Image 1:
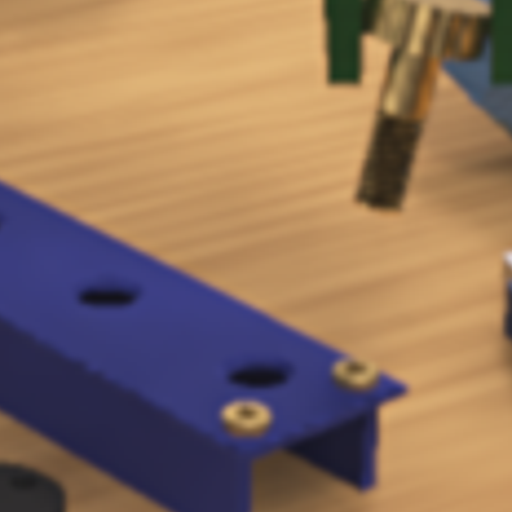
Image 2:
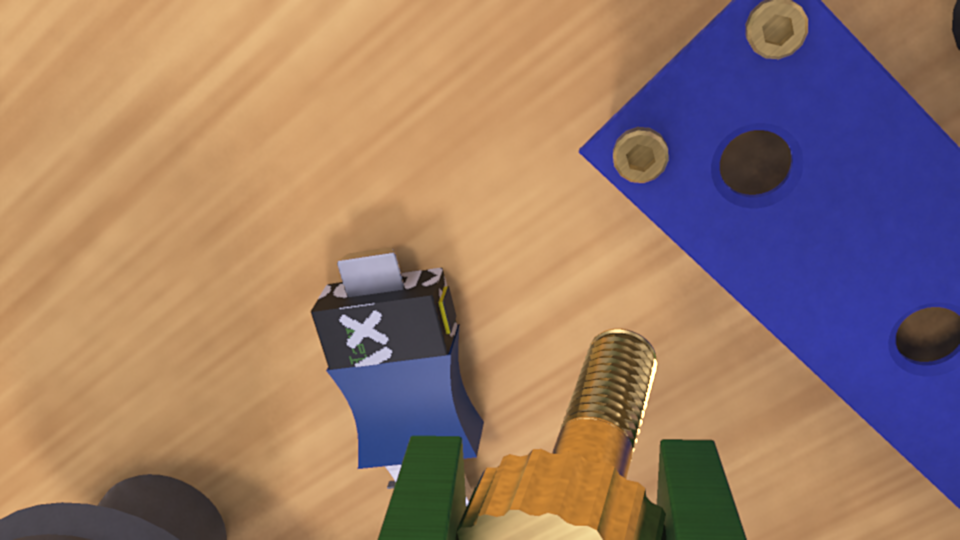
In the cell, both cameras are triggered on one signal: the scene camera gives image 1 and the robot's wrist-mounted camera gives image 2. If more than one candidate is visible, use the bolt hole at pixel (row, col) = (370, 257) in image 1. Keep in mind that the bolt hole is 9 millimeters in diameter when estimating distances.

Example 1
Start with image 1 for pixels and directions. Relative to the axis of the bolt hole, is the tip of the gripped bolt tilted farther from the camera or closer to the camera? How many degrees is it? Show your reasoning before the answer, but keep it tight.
If it were straight, the gripped bolt would be seen about 66° from end-on
It's seen about 76° from end-on
Its rear end leans 76 - 66 = 10° farther from the camera, so its tip points closer to the camera
So: closer, 10 degrees

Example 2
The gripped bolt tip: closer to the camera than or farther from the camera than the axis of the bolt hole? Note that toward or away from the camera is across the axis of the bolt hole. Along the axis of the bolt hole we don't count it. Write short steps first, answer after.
Image 1: tip at (377,206), bolt hole at (257,370)
Image 2: tip at (623,354), bolt hole at (756,166)
Let g be the gap along the axis, d the offset away from image 1's camera, and s the offset to the right in image 1
s ≈ 16.7 mm
In image 1 it looks 25.0 mm out along the axis: 0.89 g + 0.46 d - 0.01 s = 25.0
In image 2 it looks 13.6 mm out along the axis: 0.36 g + 0.84 d - 0.4 s = 13.6
Solving: g = 20.3 mm, d = 15.4 mm
So: farther
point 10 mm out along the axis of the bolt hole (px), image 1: (259,309)
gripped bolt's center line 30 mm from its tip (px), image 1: (427,14)
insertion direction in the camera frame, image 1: [-0.04, 0.92, 0.38]
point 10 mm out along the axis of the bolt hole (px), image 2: (769,194)
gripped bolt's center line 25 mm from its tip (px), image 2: (572,518)
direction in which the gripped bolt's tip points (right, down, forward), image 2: [0.31, -0.55, 0.78]
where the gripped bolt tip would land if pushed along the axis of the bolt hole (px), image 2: (621,277)
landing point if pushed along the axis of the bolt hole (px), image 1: (371,328)

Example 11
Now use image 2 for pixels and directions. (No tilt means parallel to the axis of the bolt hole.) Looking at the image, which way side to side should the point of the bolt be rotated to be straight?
Left

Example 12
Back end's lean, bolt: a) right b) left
b

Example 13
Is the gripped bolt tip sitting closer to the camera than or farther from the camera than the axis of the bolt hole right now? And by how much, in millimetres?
farther, 11.5 mm

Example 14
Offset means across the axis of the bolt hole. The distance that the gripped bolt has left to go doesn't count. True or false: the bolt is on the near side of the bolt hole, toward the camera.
False
